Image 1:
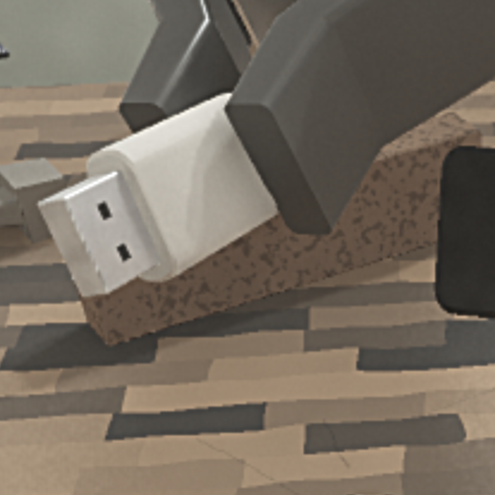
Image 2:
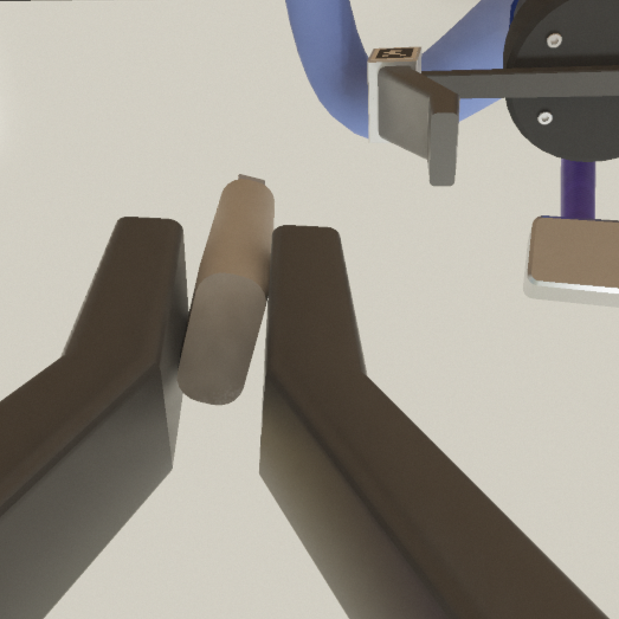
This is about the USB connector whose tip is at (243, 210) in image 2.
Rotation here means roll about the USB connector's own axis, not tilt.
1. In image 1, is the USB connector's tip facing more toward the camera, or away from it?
toward
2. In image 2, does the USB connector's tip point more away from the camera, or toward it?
away
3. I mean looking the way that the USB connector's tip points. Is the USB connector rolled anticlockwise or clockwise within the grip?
clockwise
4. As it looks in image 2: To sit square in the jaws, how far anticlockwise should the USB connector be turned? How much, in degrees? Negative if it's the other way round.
11
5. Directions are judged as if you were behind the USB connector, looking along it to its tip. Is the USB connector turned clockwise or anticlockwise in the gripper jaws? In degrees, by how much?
11° clockwise
